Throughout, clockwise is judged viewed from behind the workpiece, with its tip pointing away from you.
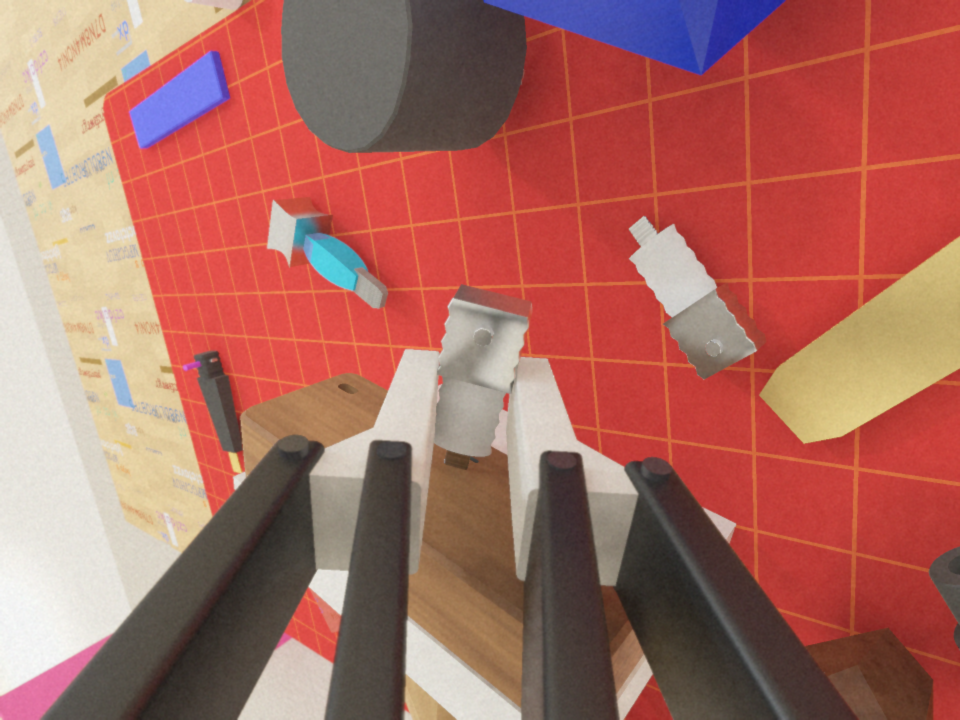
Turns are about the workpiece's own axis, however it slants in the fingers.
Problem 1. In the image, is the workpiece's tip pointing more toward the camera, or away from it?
Away
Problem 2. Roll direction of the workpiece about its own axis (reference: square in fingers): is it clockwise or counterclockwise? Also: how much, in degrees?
10° clockwise
